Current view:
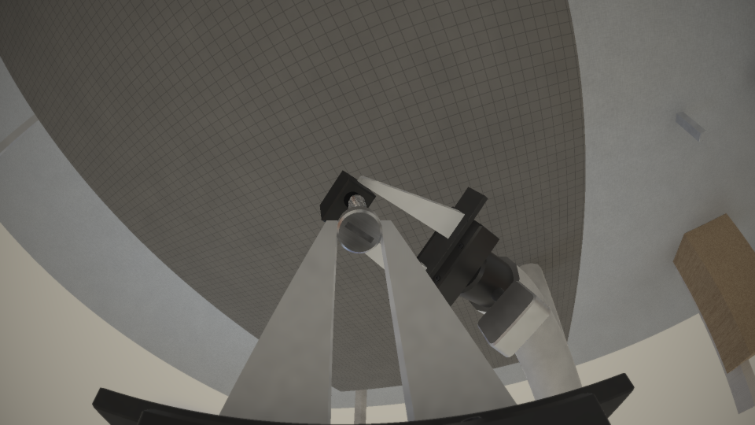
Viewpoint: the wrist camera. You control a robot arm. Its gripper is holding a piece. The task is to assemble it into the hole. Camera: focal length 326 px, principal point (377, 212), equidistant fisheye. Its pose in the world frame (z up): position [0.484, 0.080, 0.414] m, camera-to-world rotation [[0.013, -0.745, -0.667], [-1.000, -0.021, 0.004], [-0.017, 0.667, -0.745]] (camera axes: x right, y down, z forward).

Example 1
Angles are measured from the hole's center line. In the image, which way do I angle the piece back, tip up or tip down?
Tip up
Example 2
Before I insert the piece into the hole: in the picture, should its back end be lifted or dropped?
Dropped
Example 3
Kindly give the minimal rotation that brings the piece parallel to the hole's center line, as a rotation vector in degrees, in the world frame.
[6, -2, -3]
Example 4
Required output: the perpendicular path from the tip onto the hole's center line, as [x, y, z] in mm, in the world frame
[-0.4, 1.3, 0.5]
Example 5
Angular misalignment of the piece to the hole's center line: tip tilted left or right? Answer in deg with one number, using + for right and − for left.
6.8
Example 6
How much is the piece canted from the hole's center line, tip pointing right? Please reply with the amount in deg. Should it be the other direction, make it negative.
6.8
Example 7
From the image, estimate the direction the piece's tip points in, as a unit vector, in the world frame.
[-0.47, 0.09, -0.88]
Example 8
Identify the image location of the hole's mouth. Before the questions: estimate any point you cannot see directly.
(352, 200)
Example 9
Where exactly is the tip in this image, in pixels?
(356, 202)
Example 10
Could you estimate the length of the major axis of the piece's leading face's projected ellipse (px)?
16 px
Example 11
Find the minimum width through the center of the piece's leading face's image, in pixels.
16 px
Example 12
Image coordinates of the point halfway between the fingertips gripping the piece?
(358, 226)
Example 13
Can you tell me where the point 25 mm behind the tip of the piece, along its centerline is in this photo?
(357, 212)
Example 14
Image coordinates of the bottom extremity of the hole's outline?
(352, 208)
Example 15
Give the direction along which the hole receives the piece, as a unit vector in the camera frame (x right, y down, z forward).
[-0.20, -0.26, 0.95]
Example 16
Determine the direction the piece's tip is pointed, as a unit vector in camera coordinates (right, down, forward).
[-0.08, -0.23, 0.97]
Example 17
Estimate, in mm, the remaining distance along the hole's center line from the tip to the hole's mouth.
Unclear from nearly end-on: roughly 4 to 25 mm. A look from the side would settle it.
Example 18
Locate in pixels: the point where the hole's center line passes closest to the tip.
(354, 203)
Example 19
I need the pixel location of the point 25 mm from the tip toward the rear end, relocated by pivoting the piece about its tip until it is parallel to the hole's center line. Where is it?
(363, 213)
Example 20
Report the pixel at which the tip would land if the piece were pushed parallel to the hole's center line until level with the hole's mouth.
(354, 199)
